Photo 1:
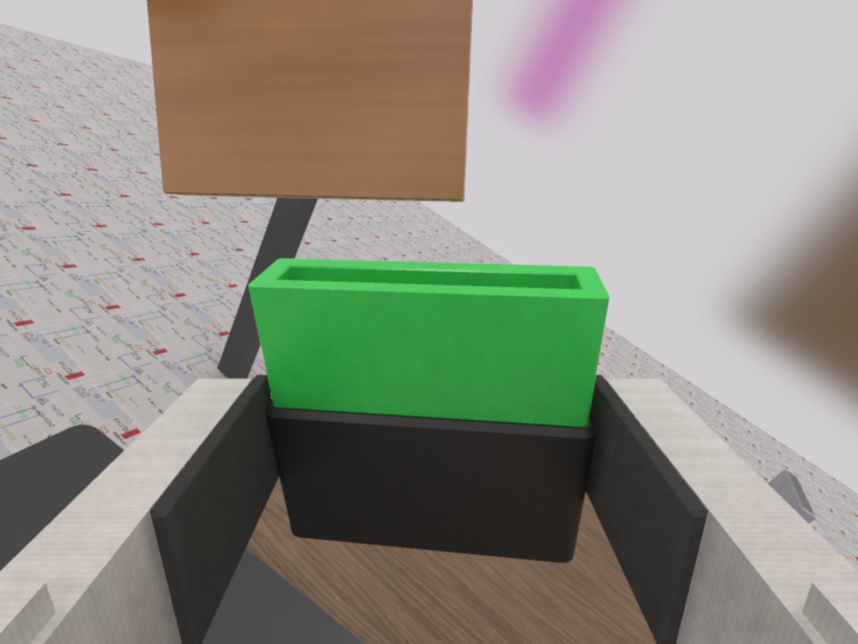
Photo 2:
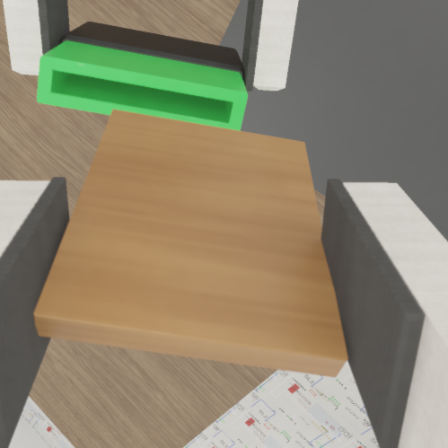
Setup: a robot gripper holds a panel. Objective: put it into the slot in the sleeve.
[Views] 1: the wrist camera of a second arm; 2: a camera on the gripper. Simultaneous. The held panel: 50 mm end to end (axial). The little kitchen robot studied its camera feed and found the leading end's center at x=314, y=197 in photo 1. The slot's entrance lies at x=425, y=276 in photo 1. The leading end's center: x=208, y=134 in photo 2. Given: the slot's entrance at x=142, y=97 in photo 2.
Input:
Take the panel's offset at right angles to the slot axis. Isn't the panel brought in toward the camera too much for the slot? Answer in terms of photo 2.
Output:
No
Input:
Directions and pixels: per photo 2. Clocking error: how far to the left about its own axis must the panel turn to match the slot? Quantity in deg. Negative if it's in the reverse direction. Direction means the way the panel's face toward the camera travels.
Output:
-1
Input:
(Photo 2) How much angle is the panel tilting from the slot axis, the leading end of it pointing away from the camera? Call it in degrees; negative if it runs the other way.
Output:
-16
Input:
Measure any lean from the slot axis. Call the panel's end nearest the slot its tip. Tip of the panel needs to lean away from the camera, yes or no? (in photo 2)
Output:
Yes
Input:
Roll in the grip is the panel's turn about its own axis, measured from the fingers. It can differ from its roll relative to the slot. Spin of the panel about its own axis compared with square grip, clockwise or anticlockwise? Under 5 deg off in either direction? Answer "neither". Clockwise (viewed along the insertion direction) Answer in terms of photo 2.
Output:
clockwise
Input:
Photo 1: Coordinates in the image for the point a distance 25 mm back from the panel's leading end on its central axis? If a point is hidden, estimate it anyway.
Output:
x=310, y=4
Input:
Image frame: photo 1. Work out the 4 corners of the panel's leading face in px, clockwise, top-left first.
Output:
x=163, y=193, x=463, y=200, x=464, y=202, x=184, y=195
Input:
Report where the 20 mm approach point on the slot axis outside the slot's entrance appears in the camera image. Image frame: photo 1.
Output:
x=422, y=129
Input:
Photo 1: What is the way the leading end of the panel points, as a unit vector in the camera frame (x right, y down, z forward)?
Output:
[-0.03, 0.98, 0.21]
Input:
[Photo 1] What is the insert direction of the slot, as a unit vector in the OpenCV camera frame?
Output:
[0.02, 0.89, 0.46]
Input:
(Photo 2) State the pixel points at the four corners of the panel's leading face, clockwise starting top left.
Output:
x=113, y=108, x=304, y=141, x=298, y=158, x=111, y=126
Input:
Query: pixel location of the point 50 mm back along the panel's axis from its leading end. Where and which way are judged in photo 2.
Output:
x=191, y=346
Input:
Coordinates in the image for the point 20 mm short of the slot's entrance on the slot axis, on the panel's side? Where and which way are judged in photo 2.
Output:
x=131, y=125
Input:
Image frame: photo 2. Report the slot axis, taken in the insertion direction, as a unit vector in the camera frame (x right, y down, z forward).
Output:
[-0.02, -0.33, 0.94]
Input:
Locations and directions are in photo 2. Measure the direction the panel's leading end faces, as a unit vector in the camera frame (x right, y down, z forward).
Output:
[0.05, -0.57, 0.82]
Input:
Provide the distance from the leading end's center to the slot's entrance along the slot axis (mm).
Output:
10.6 mm
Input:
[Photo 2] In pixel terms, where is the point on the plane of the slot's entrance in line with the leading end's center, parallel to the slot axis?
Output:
x=207, y=118
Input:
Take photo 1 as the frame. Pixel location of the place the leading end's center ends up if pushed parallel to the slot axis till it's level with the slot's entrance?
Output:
x=323, y=267
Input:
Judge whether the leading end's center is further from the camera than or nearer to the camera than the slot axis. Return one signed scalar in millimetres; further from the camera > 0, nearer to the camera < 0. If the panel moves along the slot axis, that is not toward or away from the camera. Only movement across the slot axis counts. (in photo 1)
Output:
6.5
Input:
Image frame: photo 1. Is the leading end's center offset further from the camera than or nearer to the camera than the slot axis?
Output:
further
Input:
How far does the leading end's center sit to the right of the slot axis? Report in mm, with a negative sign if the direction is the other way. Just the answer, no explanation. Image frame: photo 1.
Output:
-15.2
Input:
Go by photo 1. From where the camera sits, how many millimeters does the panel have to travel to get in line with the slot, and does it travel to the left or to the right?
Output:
15.2 mm, to the right
